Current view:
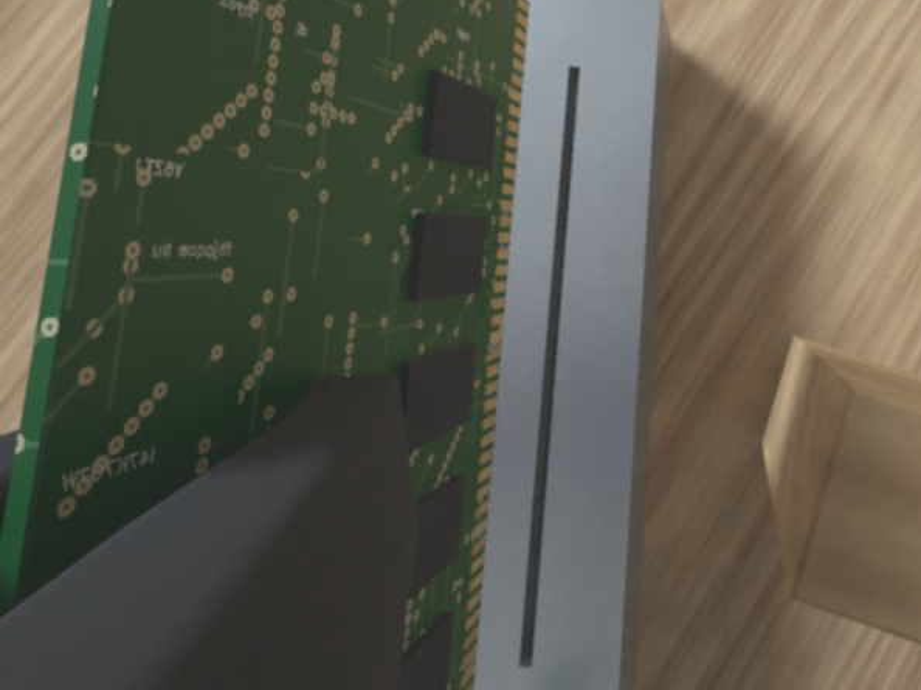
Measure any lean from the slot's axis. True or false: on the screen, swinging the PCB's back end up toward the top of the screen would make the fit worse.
False

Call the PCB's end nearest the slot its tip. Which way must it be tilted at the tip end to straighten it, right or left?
left

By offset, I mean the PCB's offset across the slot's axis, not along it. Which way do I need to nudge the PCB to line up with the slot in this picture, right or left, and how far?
Left, 0.9 mm

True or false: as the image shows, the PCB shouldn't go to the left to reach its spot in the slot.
False

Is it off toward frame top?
No

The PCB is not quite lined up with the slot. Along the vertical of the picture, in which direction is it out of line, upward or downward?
Downward
